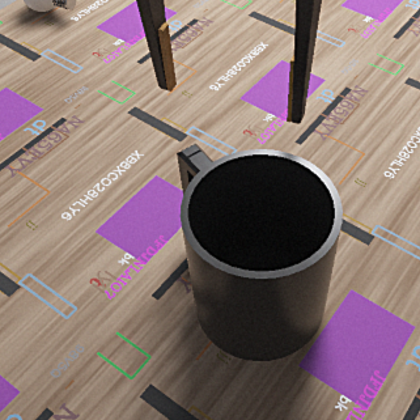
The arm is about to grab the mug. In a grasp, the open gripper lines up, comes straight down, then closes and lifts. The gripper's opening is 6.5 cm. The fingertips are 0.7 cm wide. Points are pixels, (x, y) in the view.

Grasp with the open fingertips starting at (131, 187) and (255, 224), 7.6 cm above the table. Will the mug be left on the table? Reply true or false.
false
